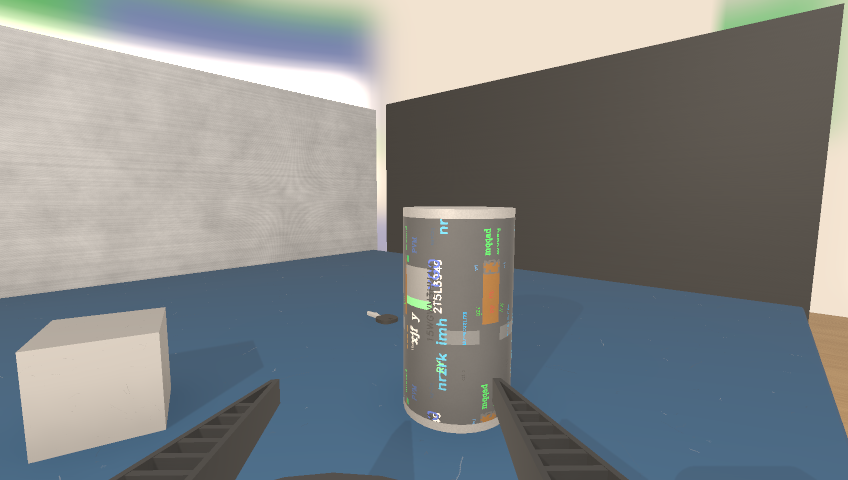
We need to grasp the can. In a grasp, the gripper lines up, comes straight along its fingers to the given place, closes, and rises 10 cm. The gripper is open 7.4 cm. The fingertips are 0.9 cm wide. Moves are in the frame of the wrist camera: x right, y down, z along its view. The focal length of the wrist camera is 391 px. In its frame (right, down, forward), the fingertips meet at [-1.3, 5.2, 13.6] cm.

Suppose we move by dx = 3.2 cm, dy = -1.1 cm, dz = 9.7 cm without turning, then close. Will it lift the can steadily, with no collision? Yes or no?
Yes

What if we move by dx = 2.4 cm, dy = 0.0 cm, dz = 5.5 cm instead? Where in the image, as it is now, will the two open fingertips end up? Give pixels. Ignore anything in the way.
[370, 348] and [521, 347]

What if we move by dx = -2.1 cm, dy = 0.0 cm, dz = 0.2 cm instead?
[221, 388] and [431, 387]

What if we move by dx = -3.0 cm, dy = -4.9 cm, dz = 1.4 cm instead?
[214, 249] and [407, 249]

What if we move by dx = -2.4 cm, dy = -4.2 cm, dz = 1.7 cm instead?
[235, 267] and [424, 266]

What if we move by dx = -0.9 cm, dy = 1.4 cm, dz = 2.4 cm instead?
[279, 403] and [460, 401]

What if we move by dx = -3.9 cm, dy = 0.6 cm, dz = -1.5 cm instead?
[133, 429] and [374, 427]

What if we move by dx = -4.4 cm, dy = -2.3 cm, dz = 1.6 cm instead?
[182, 317] and [373, 316]
